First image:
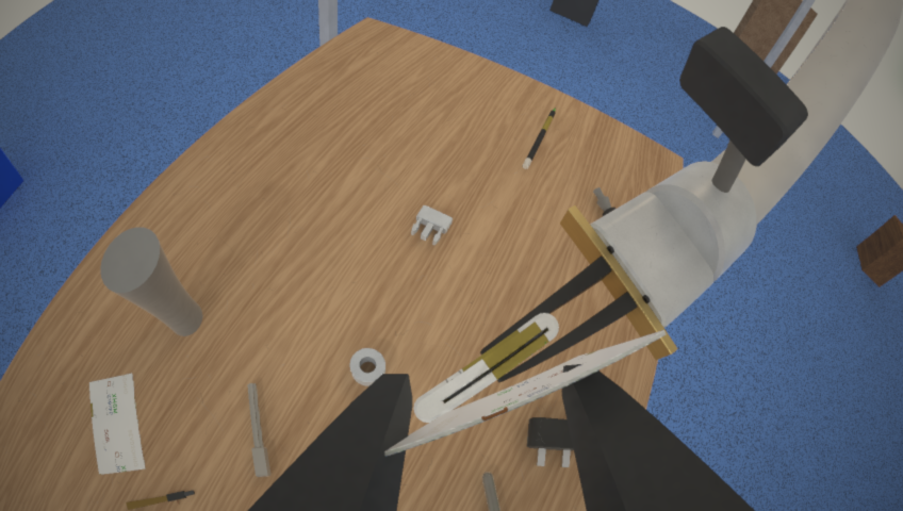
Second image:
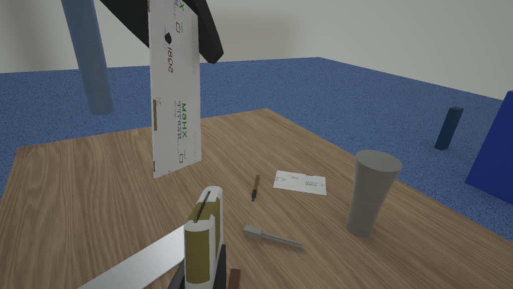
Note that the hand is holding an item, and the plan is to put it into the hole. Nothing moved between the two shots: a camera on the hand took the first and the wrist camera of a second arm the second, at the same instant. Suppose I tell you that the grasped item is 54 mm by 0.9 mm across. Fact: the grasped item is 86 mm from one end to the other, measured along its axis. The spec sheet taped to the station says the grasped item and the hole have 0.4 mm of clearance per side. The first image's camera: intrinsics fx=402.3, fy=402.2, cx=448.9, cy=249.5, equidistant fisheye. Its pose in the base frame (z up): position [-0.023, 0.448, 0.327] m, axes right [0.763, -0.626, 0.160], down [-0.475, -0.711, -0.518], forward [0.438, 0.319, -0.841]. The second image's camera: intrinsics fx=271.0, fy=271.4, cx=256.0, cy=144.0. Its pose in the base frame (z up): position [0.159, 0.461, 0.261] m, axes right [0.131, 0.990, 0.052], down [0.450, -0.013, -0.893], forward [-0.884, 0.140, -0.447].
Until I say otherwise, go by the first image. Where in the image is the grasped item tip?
(513, 386)
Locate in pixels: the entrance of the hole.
(496, 366)
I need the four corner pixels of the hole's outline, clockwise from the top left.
(443, 399), (545, 327), (548, 330), (445, 403)
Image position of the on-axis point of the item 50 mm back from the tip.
(517, 392)
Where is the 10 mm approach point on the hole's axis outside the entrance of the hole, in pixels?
(495, 365)
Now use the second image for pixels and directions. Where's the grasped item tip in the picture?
(182, 167)
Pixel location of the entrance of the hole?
(203, 203)
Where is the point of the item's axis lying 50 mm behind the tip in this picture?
(179, 70)
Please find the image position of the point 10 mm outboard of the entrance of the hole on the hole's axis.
(203, 185)
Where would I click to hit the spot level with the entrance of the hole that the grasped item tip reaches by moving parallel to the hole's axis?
(182, 204)
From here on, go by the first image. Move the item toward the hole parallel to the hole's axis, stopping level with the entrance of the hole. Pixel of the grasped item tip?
(512, 385)
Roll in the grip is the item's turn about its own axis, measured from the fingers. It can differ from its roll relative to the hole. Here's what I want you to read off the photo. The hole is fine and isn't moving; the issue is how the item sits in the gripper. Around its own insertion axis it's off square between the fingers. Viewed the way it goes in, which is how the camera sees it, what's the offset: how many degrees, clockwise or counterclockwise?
20 degrees counterclockwise
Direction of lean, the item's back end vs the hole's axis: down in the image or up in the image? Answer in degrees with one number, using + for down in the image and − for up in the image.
0
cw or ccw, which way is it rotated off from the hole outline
cw
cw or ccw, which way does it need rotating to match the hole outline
ccw
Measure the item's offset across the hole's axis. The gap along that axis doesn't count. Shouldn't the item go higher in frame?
Yes
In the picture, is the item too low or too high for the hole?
It's too low in the picture.
